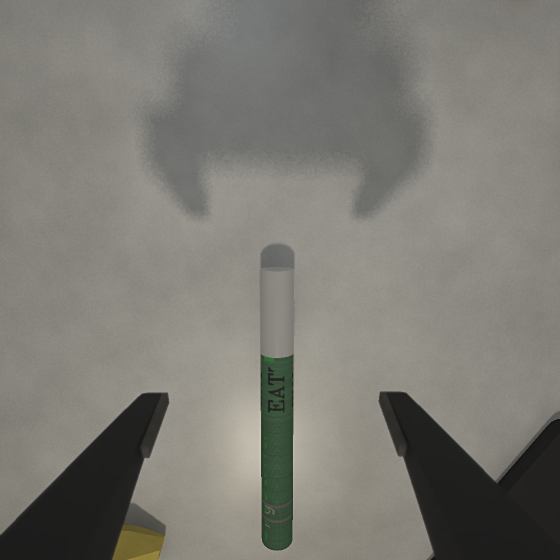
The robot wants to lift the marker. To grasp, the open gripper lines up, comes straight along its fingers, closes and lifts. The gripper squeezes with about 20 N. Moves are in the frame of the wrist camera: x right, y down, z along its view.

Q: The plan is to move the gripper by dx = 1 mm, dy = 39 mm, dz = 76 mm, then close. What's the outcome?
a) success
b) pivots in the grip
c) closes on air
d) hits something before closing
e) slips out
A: a

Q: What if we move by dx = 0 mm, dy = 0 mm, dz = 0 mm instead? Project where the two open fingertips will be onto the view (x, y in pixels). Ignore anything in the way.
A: (167, 396) and (377, 395)
